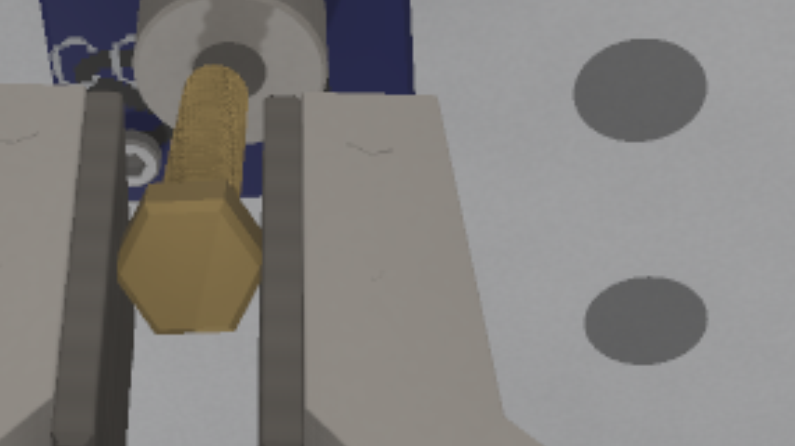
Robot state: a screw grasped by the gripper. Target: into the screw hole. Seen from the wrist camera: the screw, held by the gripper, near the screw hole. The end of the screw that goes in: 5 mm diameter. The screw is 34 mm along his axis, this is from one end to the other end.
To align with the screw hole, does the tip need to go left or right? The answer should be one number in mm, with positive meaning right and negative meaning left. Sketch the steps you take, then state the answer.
Tip at [215, 95], screw hole at [229, 71]
Gap along the axis ≈ 1.0 mm
Pushed straight in, it lands at [216, 87]
Its miss has a component of 12.7 px left
Scale that way ≈ 13.56 px/mm
Offset = 12.7 / 13.56 = 0.9 mm
So: 0.9
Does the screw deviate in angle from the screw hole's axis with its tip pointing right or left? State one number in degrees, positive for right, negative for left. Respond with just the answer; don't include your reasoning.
1
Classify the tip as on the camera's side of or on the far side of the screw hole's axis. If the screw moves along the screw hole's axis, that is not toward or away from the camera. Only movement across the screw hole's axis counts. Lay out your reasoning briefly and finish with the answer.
Tip at [215, 95], screw hole at [229, 71]
Gap along the axis ≈ 1.0 mm
Pushed straight in, it lands at [216, 87]
Its miss has a component of 16.5 px away from the camera
Scale that way ≈ 10.82 px/mm
Offset = 16.5 / 10.82 = 1.5 mm
So: far side
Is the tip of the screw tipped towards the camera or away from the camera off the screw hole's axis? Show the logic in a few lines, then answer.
If it were straight, the screw would be seen about 38° from end-on
It's seen about 17° from end-on
Its tail end leans 38 - 17 = 21° towards the camera, so its tip points away from the camera
So: away
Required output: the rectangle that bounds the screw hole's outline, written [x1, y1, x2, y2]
[192, 42, 266, 101]
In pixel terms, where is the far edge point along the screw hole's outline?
[228, 101]
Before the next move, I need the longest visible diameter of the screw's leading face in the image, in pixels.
65
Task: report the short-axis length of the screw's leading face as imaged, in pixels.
63
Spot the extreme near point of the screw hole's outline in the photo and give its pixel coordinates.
[231, 42]
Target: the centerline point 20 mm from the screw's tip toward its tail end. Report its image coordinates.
[201, 186]
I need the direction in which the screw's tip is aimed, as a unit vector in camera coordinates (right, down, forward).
[0.10, -0.15, 0.98]
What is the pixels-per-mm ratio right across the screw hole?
13.6
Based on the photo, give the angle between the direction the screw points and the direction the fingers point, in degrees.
33
